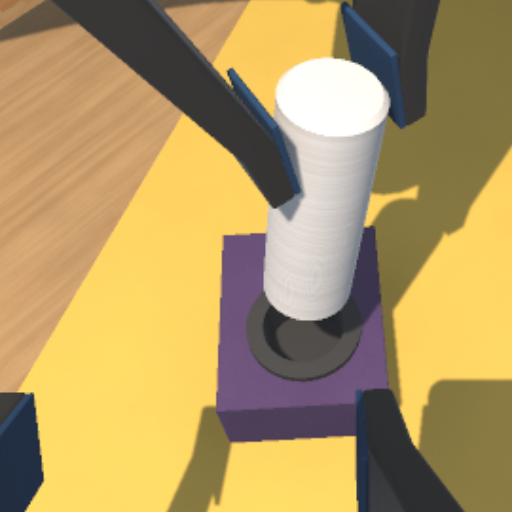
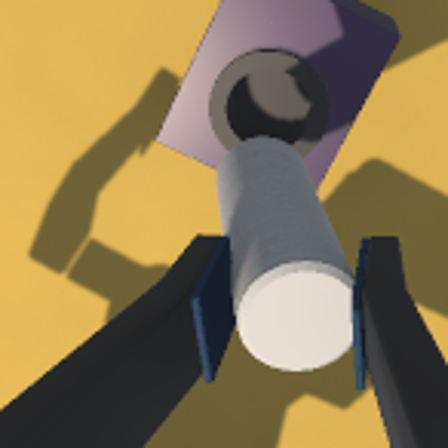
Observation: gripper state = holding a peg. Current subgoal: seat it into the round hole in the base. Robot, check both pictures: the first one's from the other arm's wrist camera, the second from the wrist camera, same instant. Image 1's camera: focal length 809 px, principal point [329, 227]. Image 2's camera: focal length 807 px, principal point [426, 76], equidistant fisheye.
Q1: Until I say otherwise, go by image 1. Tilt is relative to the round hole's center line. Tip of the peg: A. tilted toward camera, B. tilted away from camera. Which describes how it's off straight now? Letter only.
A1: A

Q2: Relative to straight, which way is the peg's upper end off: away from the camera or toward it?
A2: Its upper end is off away from the camera.

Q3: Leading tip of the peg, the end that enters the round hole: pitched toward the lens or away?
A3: Toward the lens

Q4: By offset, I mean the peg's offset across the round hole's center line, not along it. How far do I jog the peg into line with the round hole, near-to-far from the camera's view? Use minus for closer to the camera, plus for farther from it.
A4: +7.1 mm

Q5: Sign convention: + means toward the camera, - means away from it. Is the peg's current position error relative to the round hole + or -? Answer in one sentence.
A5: The error is +.

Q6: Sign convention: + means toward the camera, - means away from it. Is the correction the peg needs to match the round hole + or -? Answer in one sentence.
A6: The correction is -.

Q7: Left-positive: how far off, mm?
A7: -2.8 mm

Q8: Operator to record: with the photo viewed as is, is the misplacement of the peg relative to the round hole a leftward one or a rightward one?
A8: Rightward

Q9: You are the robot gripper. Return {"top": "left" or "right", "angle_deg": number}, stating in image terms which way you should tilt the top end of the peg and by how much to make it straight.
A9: {"top": "left", "angle_deg": 9.5}

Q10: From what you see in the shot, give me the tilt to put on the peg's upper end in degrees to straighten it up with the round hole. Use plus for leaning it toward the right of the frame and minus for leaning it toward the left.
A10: -9.5°

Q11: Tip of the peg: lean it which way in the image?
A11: Right
